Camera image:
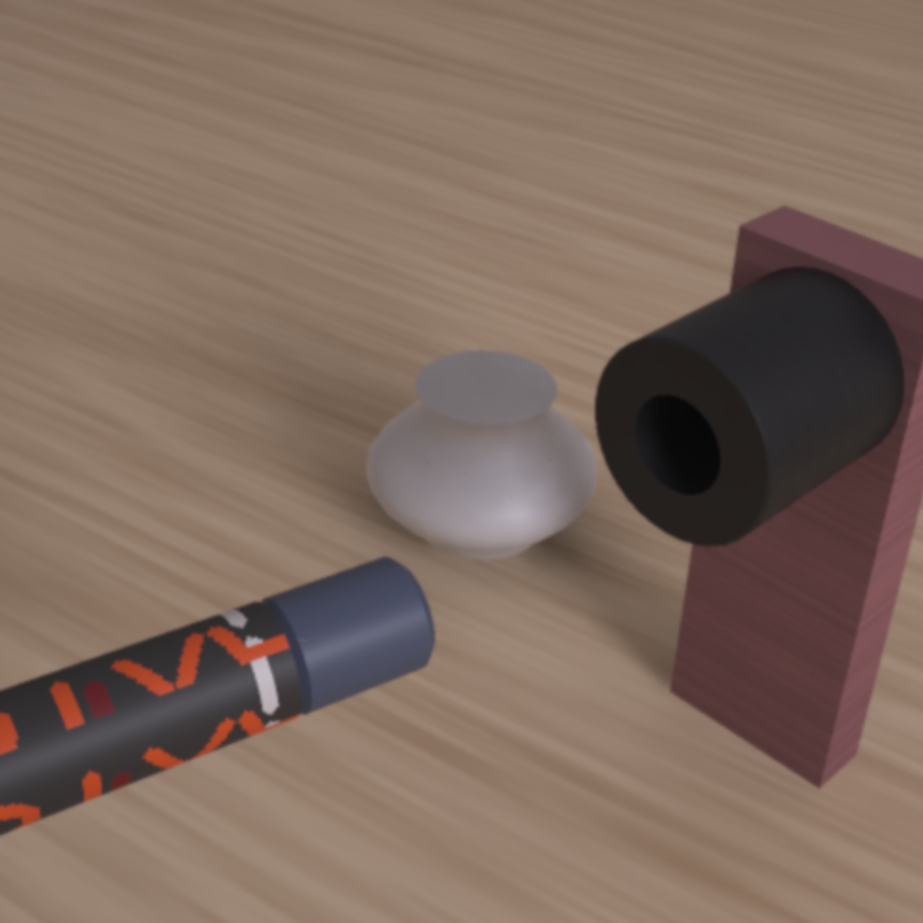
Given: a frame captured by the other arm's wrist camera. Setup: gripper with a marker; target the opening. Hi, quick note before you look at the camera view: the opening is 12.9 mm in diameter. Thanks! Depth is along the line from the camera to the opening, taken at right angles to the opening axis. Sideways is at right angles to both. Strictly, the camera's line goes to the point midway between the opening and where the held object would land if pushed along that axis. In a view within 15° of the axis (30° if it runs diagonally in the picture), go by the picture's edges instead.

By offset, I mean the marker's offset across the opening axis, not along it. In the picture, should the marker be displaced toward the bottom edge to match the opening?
No

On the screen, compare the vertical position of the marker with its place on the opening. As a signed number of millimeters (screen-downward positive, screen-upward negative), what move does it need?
-1 mm

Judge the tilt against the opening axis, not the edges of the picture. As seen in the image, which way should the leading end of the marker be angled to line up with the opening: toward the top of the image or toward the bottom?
top

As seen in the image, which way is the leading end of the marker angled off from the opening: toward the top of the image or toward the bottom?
bottom

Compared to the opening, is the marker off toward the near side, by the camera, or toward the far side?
Toward the far side, 1 mm.

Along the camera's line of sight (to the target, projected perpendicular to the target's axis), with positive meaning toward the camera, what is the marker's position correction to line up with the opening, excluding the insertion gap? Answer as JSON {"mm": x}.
{"mm": 1}

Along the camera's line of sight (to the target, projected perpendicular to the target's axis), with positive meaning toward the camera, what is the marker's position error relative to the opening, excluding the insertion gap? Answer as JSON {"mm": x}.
{"mm": -1}

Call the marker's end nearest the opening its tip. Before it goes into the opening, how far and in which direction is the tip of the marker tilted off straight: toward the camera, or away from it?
10° toward the camera
